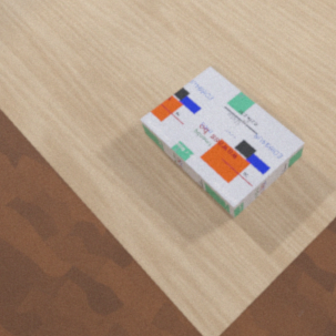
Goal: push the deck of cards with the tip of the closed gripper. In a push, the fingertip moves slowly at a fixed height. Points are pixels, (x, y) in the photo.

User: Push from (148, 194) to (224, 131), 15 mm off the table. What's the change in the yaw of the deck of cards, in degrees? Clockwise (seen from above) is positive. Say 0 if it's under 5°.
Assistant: 0
